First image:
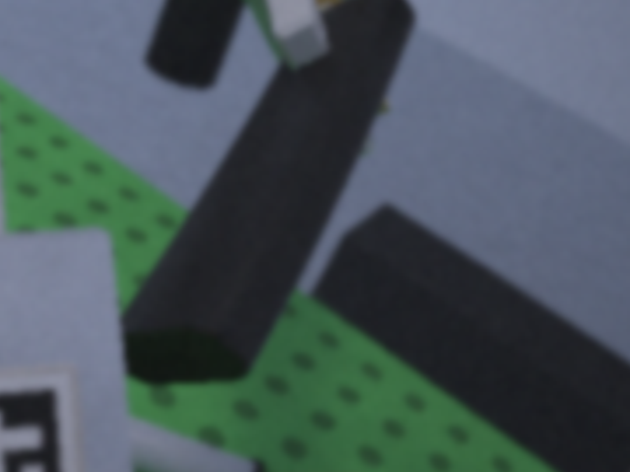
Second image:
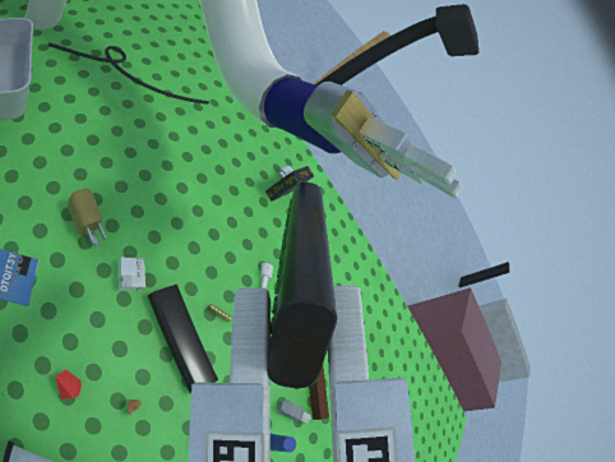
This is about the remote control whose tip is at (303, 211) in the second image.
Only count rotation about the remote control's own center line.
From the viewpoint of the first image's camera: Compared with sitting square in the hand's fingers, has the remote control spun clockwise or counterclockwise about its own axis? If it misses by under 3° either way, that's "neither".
Counterclockwise

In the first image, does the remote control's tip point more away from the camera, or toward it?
Toward

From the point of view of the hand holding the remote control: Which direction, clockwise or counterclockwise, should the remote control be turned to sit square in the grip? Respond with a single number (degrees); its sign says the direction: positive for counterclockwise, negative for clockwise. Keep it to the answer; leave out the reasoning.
13

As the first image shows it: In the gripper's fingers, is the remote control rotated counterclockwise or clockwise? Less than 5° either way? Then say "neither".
Counterclockwise

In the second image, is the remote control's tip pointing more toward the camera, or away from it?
Away
